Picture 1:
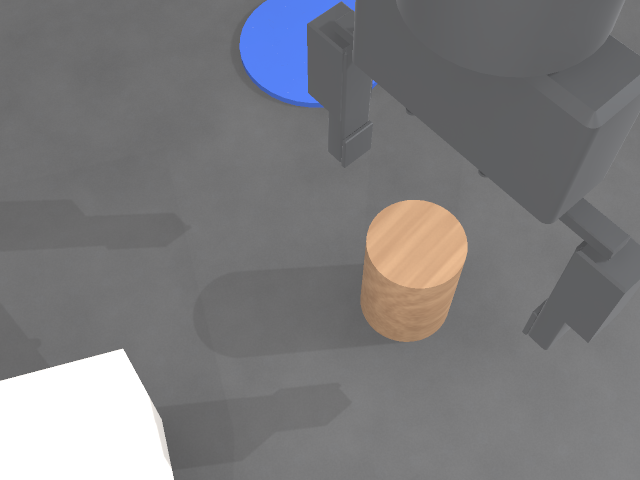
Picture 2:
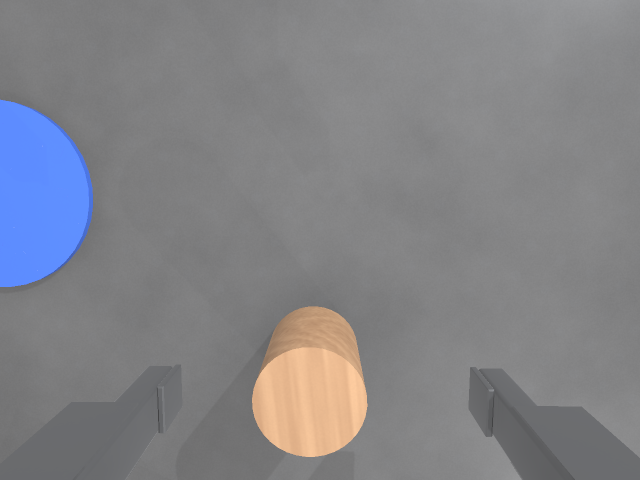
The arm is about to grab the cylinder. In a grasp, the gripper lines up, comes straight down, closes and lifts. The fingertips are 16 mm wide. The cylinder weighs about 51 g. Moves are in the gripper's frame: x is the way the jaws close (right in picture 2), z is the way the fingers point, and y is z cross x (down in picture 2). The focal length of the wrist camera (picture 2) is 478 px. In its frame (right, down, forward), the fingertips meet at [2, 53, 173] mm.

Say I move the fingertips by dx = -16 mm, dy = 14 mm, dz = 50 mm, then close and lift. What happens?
It's held firmly, and lifts cleanly.

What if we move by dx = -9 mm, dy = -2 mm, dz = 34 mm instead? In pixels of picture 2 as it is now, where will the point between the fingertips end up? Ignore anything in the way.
[305, 348]

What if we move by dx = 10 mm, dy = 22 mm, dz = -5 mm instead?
[352, 450]

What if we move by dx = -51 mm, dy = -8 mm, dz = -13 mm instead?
[172, 379]

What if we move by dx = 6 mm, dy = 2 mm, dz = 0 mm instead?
[340, 392]

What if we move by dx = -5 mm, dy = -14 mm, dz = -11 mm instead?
[311, 359]

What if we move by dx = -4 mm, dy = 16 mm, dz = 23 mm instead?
[315, 398]

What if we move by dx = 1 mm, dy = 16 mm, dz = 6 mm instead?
[326, 420]
